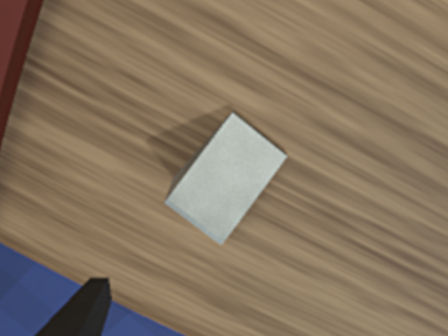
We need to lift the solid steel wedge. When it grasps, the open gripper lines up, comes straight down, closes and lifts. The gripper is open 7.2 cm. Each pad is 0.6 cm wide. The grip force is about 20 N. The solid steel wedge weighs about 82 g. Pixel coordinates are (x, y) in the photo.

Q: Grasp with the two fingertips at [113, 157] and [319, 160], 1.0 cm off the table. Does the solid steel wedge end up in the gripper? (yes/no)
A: no
